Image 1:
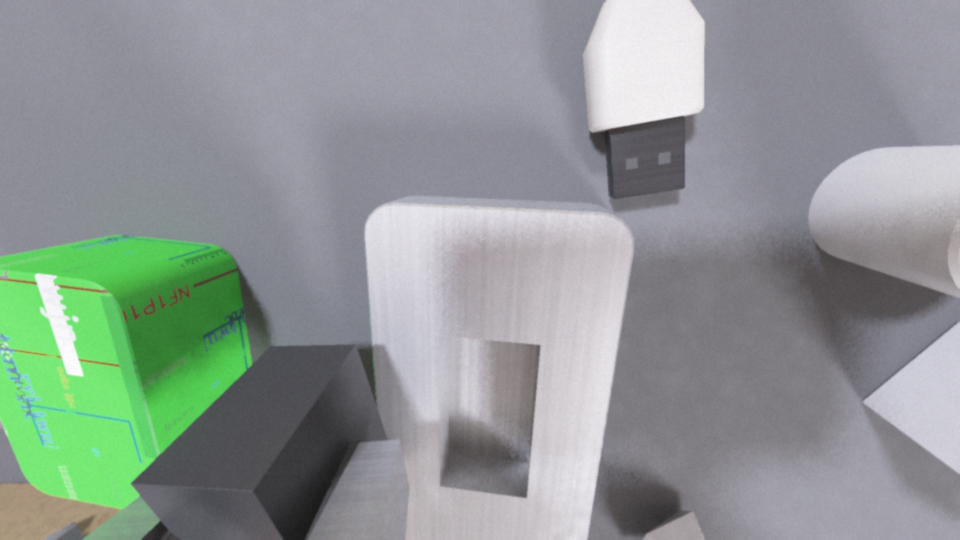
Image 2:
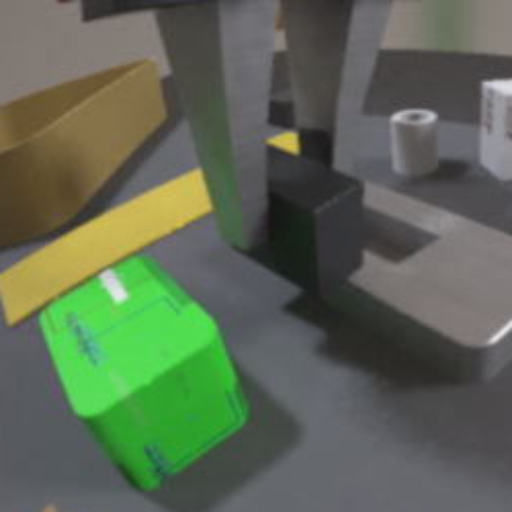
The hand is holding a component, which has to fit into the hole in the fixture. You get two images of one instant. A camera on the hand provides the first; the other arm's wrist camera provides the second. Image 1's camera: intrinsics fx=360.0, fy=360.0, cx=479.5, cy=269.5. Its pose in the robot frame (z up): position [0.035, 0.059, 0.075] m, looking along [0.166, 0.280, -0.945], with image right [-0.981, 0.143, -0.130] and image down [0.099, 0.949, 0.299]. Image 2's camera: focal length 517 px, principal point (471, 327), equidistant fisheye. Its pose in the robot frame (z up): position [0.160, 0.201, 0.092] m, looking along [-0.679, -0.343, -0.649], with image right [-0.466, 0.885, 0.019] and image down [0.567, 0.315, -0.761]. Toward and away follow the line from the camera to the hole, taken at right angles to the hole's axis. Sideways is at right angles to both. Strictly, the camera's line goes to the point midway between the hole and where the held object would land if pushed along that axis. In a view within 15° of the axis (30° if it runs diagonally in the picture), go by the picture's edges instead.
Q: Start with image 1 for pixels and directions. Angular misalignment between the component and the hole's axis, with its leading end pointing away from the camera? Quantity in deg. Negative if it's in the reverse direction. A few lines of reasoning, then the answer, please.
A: Leading end at (340, 415)
20 mm back along its center line: (279, 518)
If it were straight, that would be at (275, 504)
The difference has a component of 12.6 px further from the camera
At about 4.38 px/mm, that's 12.6 / 4.38 = 2.9 mm
Its tail end leans asin(2.9 / 20) = 8° that way, so its leading end points nearer to the camera
=> -8

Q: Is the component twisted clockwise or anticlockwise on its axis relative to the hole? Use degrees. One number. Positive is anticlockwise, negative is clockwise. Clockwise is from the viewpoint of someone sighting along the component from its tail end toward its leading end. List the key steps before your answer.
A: Across its leading end, its midline runs from (303, 414) to (380, 416)
Matched to the hole, that would run from (301, 410) to (381, 420)
So it's rolled about 8° anticlockwise
=> 8

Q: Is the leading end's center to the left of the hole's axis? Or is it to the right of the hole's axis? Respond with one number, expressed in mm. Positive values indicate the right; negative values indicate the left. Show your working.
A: Leading end at (340, 415), hole at (485, 422)
Gap along the axis ≈ 4.8 mm
Pushed straight in, it lands at (351, 400)
Its miss has a component of 131.3 px to the left
Scale that way ≈ 4.68 px/mm
Offset = 131.3 / 4.68 = 28.1 mm
=> -28.1
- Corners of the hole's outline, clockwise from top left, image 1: (438, 335), (540, 344), (527, 498), (439, 486)
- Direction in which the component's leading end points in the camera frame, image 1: [0.13, -0.44, 0.89]
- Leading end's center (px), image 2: (294, 256)
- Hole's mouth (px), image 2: (375, 230)
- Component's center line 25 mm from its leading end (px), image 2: (287, 178)
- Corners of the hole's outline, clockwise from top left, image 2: (313, 225), (357, 202), (442, 236), (396, 264)
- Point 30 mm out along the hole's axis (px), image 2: (367, 140)
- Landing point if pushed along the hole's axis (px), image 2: (297, 270)

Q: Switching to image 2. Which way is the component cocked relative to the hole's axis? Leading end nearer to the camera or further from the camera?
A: Further

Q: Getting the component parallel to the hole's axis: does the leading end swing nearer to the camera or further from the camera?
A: Nearer
